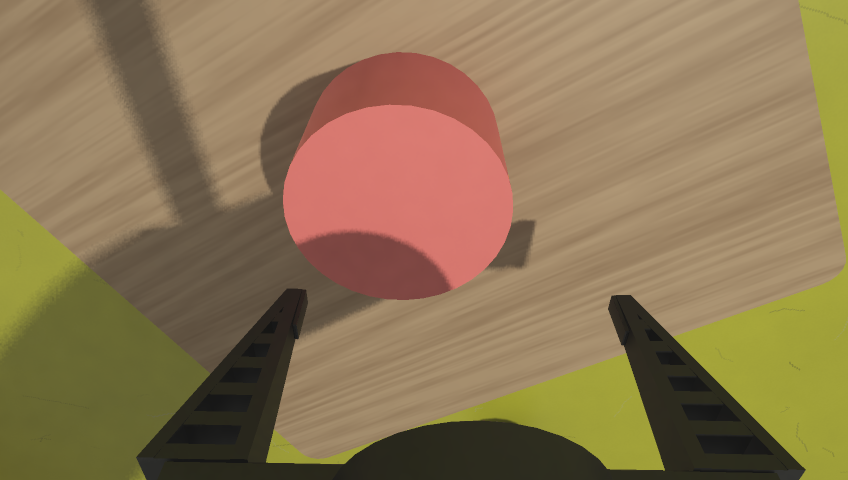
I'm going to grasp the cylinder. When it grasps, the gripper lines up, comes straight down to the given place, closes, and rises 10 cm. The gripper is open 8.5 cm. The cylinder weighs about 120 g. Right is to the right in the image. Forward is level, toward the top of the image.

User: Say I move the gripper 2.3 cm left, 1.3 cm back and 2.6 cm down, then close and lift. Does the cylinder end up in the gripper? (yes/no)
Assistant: no

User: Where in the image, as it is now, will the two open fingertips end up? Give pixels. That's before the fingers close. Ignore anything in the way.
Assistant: [255, 273] and [512, 277]

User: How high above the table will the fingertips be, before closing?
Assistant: 2.6 cm

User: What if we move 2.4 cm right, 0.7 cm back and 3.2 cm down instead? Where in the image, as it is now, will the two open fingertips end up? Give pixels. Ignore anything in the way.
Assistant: [399, 250] and [654, 254]

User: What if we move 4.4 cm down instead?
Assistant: [329, 211] and [577, 216]

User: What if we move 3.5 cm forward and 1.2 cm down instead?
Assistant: [299, 165] and [622, 172]

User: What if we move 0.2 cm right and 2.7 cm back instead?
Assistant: [325, 363] and [600, 368]

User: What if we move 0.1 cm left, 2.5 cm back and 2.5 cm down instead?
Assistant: [325, 302] and [573, 306]

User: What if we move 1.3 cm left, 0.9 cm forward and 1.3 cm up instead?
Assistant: [242, 302] and [578, 308]
